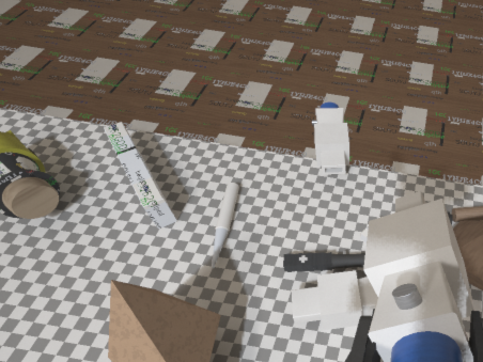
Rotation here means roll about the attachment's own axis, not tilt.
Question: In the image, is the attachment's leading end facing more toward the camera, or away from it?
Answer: Away

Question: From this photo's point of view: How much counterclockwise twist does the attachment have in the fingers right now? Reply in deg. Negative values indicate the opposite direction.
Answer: 17

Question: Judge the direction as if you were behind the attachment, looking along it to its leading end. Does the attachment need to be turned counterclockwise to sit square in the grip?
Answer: No

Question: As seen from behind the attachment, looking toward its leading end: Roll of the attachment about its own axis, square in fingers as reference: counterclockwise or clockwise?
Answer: Counterclockwise
